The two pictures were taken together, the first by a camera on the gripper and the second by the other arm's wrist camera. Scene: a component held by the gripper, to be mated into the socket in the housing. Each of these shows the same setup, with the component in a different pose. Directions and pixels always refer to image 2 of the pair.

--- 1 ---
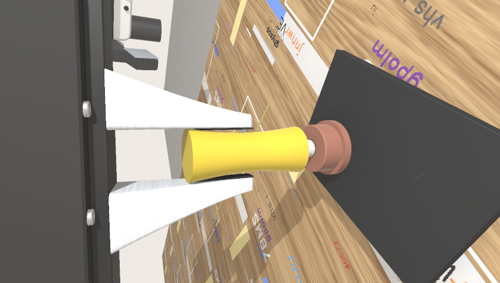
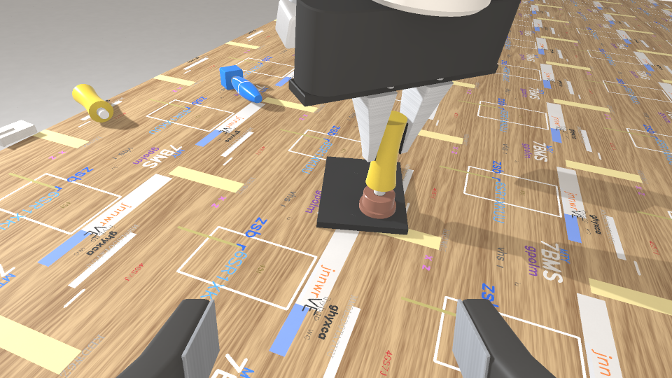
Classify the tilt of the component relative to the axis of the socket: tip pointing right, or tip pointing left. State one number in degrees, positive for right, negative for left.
0

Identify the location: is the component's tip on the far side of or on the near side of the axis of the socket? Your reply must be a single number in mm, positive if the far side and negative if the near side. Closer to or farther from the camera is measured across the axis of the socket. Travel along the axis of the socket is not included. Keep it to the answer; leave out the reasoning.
0.0
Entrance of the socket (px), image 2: (379, 192)
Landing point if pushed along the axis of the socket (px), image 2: (379, 192)
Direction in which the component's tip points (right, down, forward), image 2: [-0.06, 0.80, 0.59]

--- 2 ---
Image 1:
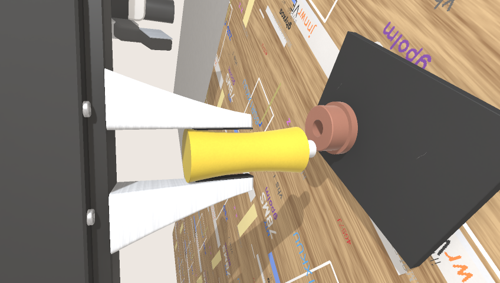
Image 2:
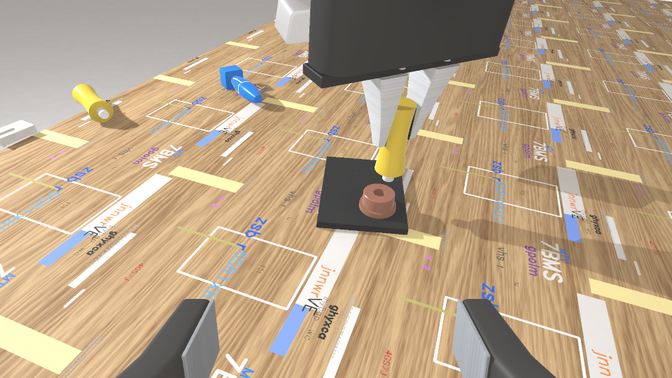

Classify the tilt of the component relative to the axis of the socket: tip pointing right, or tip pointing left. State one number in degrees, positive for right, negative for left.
0

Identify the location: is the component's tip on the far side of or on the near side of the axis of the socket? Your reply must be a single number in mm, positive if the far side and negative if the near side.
9.3
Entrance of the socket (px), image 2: (379, 192)
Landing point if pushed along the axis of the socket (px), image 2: (386, 186)
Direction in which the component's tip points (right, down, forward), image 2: [-0.06, 0.80, 0.59]
